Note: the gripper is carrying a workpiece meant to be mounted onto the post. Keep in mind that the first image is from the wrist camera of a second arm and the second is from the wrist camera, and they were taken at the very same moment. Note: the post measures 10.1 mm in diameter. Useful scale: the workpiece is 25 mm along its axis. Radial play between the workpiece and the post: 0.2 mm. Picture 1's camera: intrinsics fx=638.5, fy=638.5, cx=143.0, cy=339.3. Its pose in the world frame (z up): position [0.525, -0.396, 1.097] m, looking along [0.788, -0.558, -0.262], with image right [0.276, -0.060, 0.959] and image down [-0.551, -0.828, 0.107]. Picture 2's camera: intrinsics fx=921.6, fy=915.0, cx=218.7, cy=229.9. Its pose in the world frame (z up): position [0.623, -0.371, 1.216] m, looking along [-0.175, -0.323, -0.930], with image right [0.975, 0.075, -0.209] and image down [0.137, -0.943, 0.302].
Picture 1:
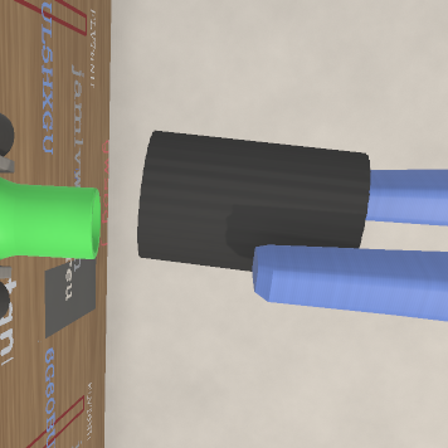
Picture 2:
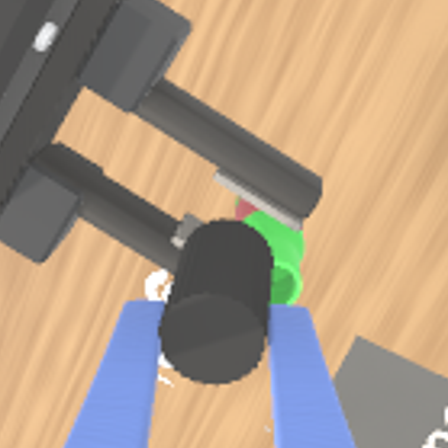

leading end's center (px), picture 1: (147, 195)
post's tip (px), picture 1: (96, 224)
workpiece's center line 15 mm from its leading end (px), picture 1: (269, 209)
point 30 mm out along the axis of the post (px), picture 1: (307, 234)
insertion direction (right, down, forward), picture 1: [-1.00, -0.06, 0.05]
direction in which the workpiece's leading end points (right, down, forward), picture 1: [-0.99, -0.14, 0.10]
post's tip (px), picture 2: (273, 286)
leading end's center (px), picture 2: (227, 260)
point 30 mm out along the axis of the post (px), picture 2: (281, 378)
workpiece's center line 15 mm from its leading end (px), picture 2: (218, 305)
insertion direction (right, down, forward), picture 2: [0.01, -0.40, 0.92]
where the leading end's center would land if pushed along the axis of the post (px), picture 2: (227, 241)
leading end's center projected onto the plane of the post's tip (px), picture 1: (85, 192)
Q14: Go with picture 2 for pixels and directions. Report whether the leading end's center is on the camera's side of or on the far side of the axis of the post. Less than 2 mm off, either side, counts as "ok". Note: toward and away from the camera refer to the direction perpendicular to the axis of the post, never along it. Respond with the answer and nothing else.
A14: camera's side
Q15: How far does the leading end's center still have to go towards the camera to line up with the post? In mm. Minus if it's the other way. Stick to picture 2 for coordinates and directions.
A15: -9.2
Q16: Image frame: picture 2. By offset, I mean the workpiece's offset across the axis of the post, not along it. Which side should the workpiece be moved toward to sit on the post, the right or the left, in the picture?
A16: right
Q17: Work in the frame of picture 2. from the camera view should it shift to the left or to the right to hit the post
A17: to the right
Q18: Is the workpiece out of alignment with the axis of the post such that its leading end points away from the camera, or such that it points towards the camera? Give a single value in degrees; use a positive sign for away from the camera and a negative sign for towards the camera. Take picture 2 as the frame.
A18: -2
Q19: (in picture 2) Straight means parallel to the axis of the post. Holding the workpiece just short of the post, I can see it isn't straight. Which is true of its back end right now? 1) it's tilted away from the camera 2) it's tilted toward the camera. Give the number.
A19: 1
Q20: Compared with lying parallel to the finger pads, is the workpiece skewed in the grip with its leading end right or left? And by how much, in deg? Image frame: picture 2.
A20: 5° right
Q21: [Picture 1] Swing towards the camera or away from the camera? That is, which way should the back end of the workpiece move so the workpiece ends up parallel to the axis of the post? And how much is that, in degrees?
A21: 3° away
